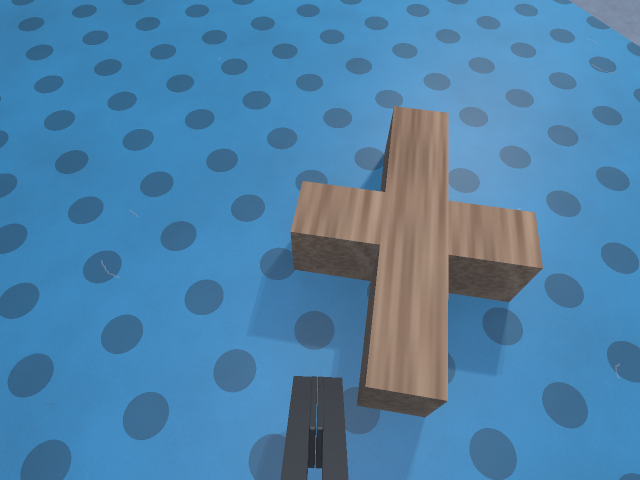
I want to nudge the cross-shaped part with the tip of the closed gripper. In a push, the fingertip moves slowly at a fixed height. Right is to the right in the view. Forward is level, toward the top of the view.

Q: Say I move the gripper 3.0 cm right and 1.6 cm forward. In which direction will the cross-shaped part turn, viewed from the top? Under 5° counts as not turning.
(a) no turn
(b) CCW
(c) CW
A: b
